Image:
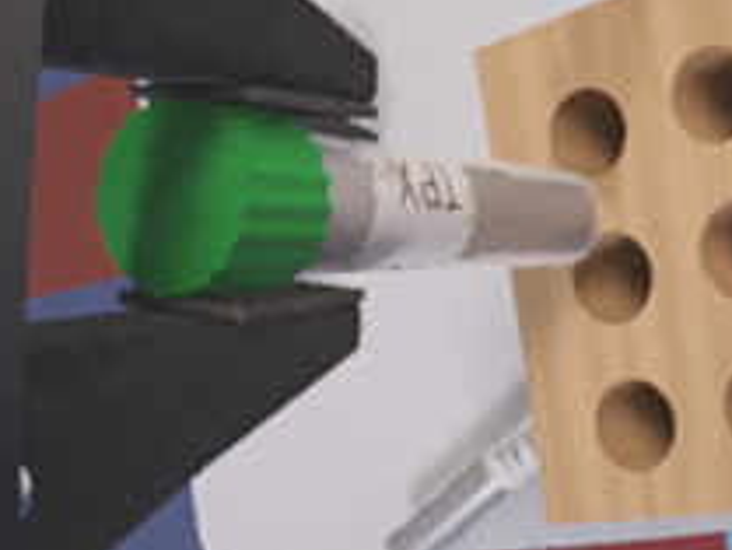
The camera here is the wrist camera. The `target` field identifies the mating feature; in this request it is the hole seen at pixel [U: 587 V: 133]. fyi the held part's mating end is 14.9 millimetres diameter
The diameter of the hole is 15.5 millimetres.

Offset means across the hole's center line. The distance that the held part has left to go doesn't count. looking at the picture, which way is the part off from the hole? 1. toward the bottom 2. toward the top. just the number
1
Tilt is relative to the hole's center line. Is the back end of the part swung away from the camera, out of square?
No
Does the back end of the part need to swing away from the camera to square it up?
Yes
